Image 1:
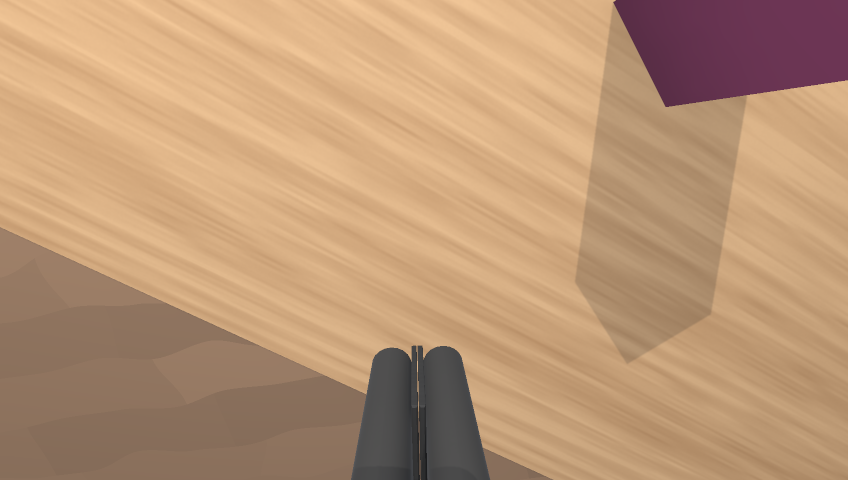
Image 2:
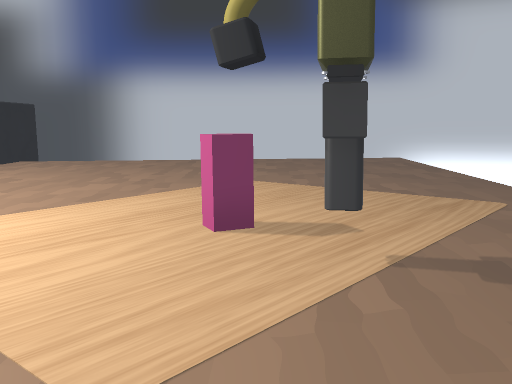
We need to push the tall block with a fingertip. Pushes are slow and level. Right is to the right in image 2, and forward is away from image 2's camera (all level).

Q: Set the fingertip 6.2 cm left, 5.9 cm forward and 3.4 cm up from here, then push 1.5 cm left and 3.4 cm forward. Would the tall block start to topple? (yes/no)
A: yes
